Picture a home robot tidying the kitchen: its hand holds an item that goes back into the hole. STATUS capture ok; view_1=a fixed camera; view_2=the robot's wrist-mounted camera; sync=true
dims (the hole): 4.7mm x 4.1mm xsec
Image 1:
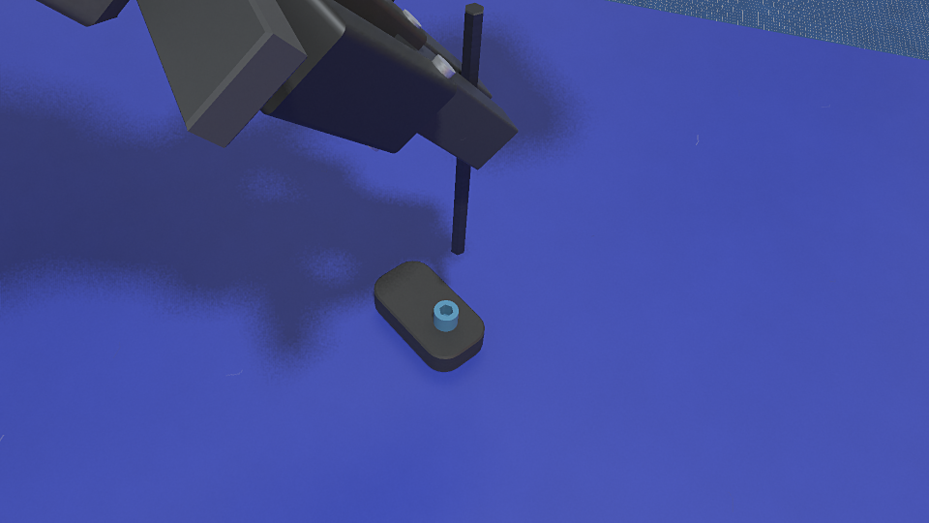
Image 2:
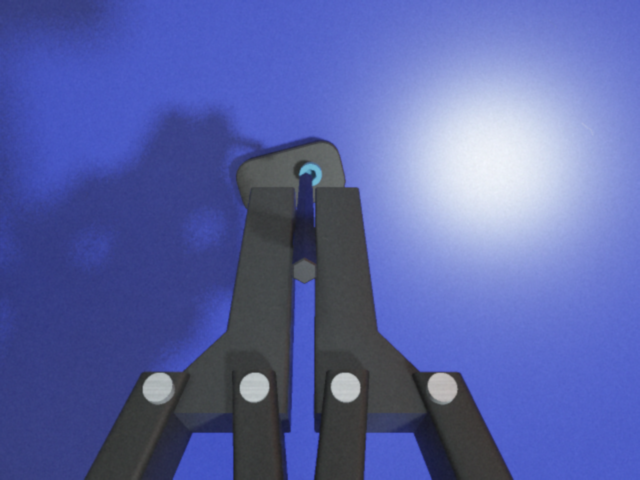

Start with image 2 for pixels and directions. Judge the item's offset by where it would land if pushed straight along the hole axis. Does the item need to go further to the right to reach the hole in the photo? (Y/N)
Y
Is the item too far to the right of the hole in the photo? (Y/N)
N
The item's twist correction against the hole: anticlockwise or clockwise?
The twist correction is anticlockwise.
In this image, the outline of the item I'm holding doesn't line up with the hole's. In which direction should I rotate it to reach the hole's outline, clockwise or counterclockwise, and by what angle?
Counterclockwise, 14.6°.
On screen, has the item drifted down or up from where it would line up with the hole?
Up
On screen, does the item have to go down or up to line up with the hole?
Down
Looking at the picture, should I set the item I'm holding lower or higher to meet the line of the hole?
lower
